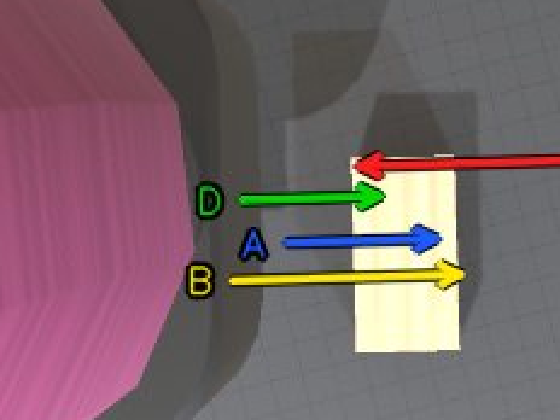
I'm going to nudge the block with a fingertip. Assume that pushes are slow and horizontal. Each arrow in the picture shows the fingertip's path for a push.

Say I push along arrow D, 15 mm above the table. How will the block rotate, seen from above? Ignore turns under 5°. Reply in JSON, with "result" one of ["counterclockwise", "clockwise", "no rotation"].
{"result": "clockwise"}
